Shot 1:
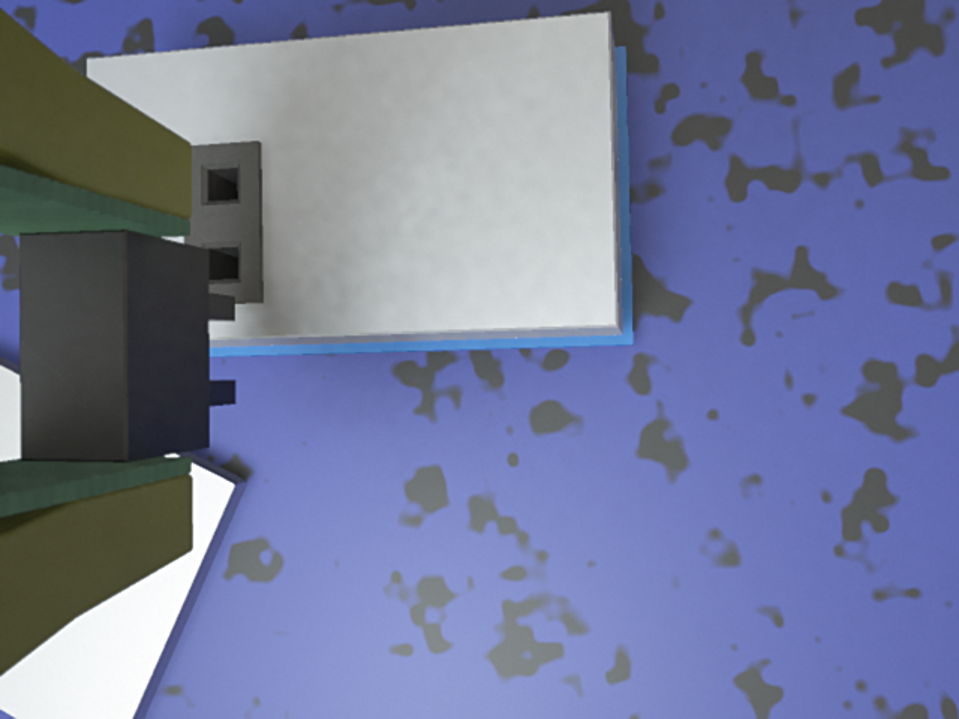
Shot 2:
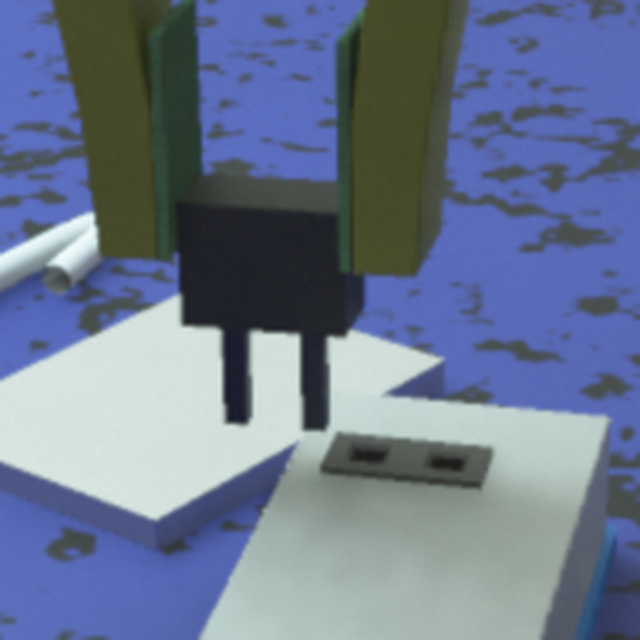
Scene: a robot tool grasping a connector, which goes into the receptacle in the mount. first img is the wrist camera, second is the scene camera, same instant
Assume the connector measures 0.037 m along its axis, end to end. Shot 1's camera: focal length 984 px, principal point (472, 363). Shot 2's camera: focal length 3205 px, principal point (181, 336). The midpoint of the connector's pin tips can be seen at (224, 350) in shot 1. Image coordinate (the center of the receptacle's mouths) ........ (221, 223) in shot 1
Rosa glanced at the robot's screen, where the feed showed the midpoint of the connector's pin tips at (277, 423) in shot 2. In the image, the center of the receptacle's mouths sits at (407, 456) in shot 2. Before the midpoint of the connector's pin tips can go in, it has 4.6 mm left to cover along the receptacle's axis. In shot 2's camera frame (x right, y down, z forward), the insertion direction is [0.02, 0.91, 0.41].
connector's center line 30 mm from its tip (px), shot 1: (107, 347)
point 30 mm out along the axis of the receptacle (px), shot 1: (113, 181)
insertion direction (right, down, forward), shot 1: [0.18, 0.03, 0.98]
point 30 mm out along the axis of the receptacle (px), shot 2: (410, 272)
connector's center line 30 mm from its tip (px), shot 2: (271, 236)
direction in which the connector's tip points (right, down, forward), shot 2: [0.04, 0.92, 0.39]
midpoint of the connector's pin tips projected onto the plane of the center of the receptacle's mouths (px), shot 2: (277, 450)
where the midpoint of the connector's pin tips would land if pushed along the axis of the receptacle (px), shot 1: (237, 351)

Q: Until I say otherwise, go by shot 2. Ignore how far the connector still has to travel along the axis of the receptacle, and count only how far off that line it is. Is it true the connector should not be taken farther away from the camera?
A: Yes

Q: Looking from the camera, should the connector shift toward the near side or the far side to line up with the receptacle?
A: Near side

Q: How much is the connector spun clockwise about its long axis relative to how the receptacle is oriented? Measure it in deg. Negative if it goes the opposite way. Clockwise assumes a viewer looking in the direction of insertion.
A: +1

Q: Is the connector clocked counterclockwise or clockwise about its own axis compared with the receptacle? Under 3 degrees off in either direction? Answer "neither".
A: neither

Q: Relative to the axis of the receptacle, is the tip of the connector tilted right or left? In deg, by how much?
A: right, 1 degree

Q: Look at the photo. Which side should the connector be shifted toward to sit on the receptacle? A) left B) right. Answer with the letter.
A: B

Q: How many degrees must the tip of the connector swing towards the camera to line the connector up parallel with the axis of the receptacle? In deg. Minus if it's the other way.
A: -1
